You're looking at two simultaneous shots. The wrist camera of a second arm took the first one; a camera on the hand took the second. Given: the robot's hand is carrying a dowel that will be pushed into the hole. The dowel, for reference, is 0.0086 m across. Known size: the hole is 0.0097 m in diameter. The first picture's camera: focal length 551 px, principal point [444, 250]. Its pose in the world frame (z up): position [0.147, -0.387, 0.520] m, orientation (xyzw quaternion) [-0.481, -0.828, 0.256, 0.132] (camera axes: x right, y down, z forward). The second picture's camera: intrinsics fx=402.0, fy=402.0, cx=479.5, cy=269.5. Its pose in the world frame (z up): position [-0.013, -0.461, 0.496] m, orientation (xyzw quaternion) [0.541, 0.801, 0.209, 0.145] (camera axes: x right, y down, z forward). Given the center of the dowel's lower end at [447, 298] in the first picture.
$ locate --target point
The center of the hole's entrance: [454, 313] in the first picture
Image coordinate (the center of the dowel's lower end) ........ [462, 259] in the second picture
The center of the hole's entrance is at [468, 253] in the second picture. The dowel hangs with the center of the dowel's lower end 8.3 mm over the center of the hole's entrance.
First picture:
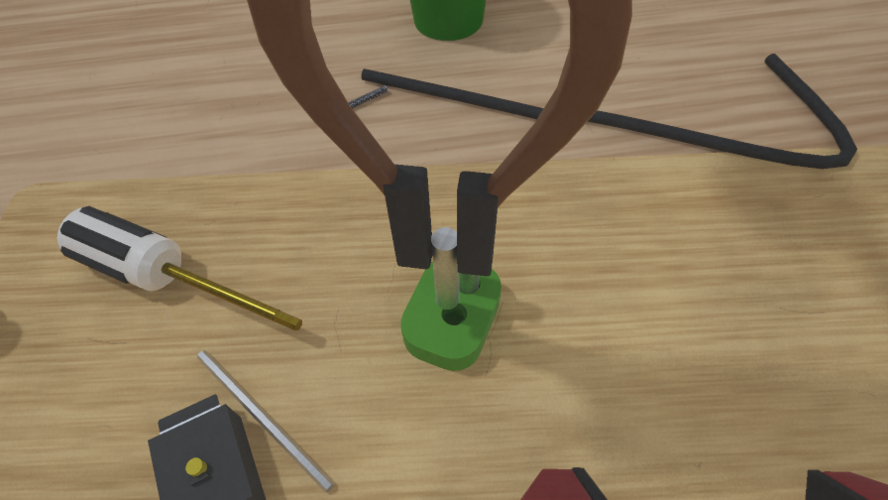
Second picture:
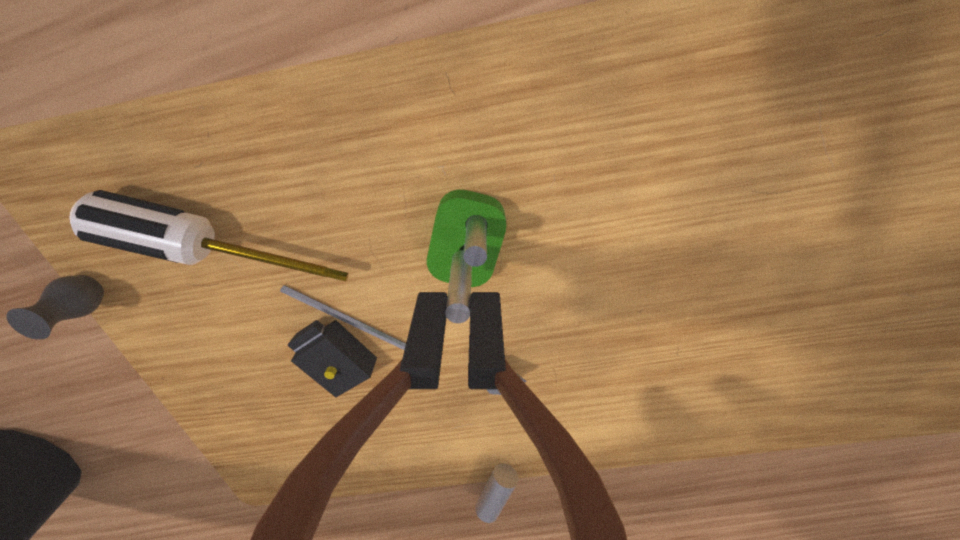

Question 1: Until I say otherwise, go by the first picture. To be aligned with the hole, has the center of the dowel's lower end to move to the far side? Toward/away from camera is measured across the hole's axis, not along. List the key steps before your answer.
The first picture: leading end at [447, 298], hole at [454, 313]
The second picture: leading end at [462, 259], hole at [468, 253]
Let g be the gap along the axis, d the offset away from the first picture's camera, and s the offset to the right in the first picture
s ≈ -2.3 mm
In the first picture it looks 5.4 mm out along the axis: 0.45 g + 0.89 d + 0.01 s = 5.4
In the second picture it looks 2.7 mm out along the axis: 0.46 g - 0.86 d - 0.22 s = 2.7
Solving: g = 8.3 mm, d = 1.9 mm
Answer: No

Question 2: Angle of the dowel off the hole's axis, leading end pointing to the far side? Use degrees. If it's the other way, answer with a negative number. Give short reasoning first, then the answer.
If it were straight, the dowel would be seen about 28° from end-on
It's seen about 28° from end-on
Its back end leans 28 - 28 = 0°
Answer: 0

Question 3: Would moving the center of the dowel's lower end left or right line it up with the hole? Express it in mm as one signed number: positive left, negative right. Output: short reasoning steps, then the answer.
Leading end at [447, 298], hole at [454, 313]
Gap along the axis ≈ 8.3 mm
Pushed straight in, it lands at [447, 309]
Its miss has a component of 6.2 px left
Scale that way ≈ 2.65 px/mm
Offset = 6.2 / 2.65 = 2.3 mm
Answer: -2.3

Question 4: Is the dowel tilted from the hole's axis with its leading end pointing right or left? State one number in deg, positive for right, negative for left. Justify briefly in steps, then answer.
Leading end at [447, 298]
30 mm back along its center line: [445, 255]
If it were straight, that would be at [445, 254]
The difference has a component of 0.4 px right
At about 3.12 px/mm, that's 0.4 / 3.12 = 0.1 mm
Its back end leans asin(0.1 / 30) = 0° that way
Answer: 0
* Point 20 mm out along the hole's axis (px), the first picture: [453, 287]
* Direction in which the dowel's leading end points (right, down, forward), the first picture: [0.02, 0.54, 0.84]
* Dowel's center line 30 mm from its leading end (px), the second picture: [459, 298]
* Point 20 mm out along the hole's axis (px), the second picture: [467, 275]
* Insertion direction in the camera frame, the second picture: [0.01, -0.49, 0.87]
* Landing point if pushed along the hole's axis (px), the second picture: [462, 250]
